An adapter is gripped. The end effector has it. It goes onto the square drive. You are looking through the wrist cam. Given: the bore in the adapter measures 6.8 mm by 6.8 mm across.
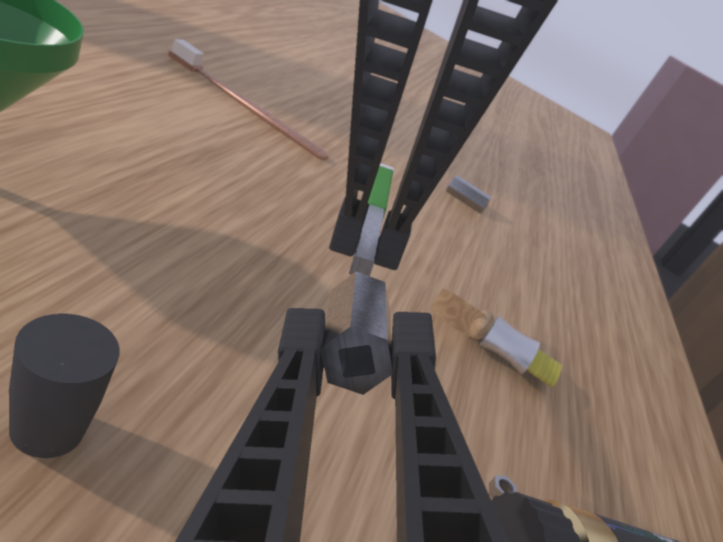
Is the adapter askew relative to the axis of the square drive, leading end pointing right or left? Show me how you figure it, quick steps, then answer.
Leading end at (361, 299)
30 mm back along its center line: (357, 354)
If it were straight, that would be at (348, 360)
The difference has a component of 7.6 px right
At about 4.78 px/mm, that's 7.6 / 4.78 = 1.6 mm
Its tail end leans asin(1.6 / 30) = 3° that way, so its leading end points left
Final answer: Left

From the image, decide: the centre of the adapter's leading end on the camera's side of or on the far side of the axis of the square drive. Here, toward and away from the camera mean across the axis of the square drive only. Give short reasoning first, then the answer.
Leading end at (361, 299), square drive at (361, 267)
Gap along the axis ≈ 27.1 mm
Pushed straight on, it lands at (369, 260)
Its miss has a component of 8.5 px towards the camera
Scale that way ≈ 3.11 px/mm
Offset = 8.5 / 3.11 = 2.7 mm
Final answer: Camera's side

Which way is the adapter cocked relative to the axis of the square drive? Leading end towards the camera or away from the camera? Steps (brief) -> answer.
Leading end at (361, 299)
30 mm back along its center line: (357, 354)
If it were straight, that would be at (348, 360)
The difference has a component of 8.1 px towards the camera
At about 4.12 px/mm, that's 8.1 / 4.12 = 2.0 mm
Its tail end leans asin(2.0 / 30) = 4° that way, so its leading end points away from the camera
Final answer: Away

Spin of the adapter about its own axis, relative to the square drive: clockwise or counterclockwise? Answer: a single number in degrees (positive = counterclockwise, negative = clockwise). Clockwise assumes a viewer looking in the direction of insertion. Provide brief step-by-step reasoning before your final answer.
Across its leading end, its midline runs from (334, 303) to (387, 295)
Matched to the square drive, that would run from (335, 292) to (386, 307)
So it's rolled about 27° counterclockwise
Final answer: 27
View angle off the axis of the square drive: 23°
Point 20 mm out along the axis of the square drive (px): (354, 296)
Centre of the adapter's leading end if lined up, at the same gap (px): (351, 307)
